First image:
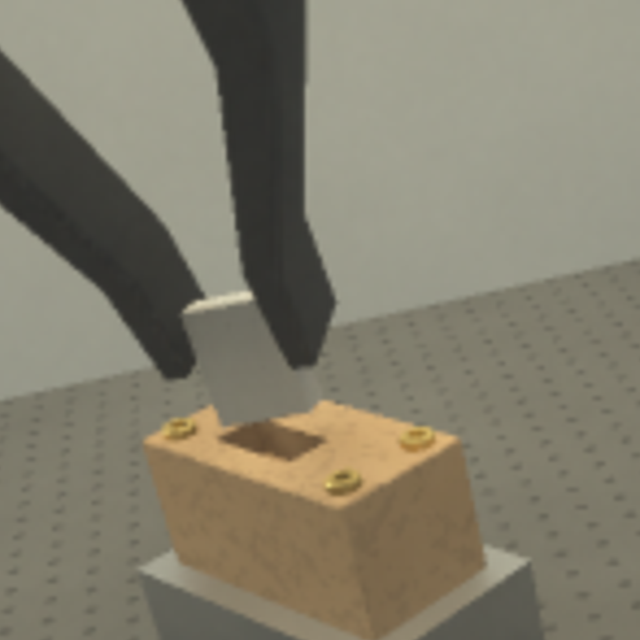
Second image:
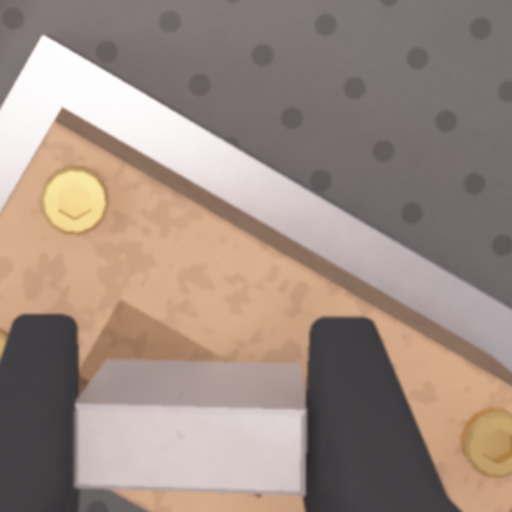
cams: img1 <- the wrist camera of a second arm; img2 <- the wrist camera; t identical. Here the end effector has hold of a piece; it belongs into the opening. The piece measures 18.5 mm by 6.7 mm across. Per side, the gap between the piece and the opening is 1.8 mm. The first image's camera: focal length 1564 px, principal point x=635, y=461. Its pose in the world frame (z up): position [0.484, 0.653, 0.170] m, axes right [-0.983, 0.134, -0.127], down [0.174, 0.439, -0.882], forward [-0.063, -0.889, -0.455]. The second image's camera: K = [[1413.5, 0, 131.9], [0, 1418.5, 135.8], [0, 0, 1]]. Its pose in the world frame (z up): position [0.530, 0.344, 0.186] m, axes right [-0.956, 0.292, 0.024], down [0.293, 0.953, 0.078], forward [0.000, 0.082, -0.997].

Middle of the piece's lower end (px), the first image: x=273, y=414
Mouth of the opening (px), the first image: x=271, y=439
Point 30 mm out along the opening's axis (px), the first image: x=232, y=290
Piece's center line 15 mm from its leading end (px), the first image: x=247, y=340
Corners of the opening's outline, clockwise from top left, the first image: x=213, y=439, x=256, y=417, x=330, y=439, x=287, y=463
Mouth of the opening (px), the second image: x=190, y=399
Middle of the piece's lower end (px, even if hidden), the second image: x=202, y=396
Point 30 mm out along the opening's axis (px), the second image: x=215, y=501
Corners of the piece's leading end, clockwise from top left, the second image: x=111, y=363, x=296, y=367, x=295, y=429, x=111, y=424
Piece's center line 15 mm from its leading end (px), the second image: x=194, y=428
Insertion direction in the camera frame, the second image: [-0.02, -0.08, 1.00]
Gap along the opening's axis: 0.4 cm
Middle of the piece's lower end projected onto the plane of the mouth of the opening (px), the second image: x=199, y=384
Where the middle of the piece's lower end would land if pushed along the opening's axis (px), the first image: x=278, y=435

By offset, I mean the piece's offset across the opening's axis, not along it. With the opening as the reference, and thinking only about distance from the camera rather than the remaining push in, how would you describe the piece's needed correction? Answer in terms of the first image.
Closer to the camera

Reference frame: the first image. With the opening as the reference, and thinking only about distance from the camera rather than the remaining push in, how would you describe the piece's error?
Further from the camera than the target

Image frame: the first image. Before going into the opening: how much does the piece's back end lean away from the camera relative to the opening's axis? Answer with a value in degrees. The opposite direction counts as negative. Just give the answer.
7

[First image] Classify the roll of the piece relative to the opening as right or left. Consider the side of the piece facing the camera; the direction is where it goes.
Right

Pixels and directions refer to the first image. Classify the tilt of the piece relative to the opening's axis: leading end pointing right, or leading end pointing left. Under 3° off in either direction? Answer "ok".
Right

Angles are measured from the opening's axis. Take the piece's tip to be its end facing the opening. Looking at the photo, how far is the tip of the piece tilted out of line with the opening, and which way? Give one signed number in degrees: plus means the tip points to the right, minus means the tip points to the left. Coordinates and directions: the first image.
4°

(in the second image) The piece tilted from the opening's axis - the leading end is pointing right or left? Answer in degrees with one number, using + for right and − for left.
6

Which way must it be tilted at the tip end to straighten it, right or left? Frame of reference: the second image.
left
